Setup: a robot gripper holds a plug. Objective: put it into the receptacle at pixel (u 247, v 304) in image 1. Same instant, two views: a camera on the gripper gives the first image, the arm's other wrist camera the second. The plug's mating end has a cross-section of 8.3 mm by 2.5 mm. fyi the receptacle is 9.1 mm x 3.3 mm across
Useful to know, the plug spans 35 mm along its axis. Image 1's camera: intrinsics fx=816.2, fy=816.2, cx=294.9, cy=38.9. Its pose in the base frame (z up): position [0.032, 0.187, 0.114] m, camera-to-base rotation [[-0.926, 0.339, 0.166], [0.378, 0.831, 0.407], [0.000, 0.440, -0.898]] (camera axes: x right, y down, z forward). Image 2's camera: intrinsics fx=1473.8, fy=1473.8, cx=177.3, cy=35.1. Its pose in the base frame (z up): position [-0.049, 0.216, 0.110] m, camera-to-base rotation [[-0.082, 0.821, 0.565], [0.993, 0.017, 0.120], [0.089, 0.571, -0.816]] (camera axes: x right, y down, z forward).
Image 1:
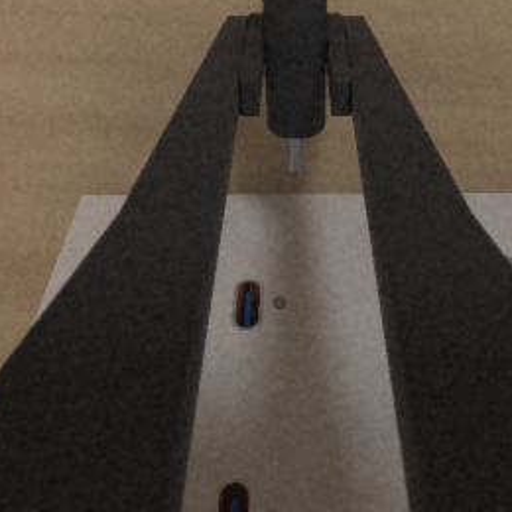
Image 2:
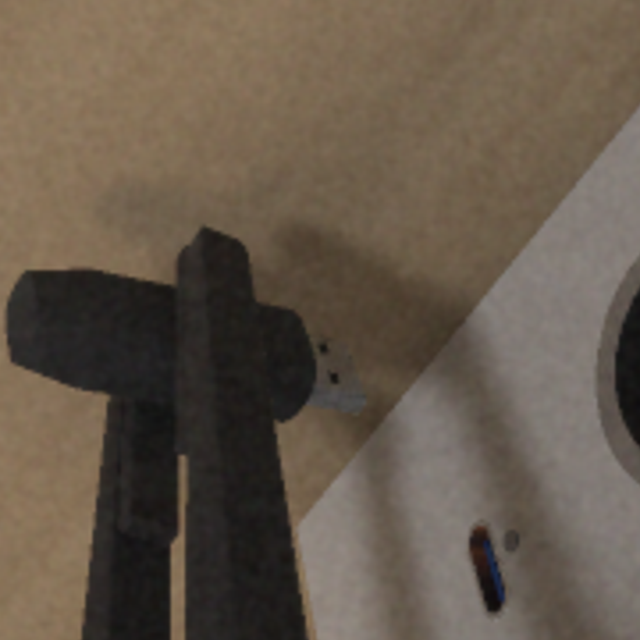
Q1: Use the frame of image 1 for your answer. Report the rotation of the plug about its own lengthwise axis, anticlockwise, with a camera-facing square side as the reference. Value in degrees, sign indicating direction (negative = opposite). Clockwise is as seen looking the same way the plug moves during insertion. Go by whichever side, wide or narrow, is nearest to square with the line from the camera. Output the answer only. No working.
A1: 0
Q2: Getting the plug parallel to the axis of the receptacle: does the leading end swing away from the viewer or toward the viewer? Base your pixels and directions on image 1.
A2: toward
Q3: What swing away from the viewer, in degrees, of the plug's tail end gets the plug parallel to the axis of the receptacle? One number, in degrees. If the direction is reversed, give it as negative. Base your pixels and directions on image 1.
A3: +7
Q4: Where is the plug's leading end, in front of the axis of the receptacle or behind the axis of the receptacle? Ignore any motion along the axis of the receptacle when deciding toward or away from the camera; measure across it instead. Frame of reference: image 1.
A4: behind
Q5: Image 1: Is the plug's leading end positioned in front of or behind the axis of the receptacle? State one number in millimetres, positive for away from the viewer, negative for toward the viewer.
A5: +12.5
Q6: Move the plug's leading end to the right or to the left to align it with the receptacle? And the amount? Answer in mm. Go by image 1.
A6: left, 7.5 mm
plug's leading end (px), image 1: (296, 154)
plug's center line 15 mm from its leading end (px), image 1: (295, 70)
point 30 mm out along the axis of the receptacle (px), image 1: (240, 122)
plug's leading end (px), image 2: (351, 376)
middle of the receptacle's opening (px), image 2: (487, 568)
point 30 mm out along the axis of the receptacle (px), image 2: (209, 499)
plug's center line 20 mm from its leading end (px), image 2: (169, 343)
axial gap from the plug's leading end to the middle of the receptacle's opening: 16.6 mm
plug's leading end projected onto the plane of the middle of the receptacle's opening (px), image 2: (492, 417)
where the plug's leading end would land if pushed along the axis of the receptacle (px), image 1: (297, 243)
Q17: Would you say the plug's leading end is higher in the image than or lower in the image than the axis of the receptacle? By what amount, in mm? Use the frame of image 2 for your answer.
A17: higher, 14.0 mm
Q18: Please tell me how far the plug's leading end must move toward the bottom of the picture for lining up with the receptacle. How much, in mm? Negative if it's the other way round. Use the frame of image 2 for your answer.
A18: +14.0
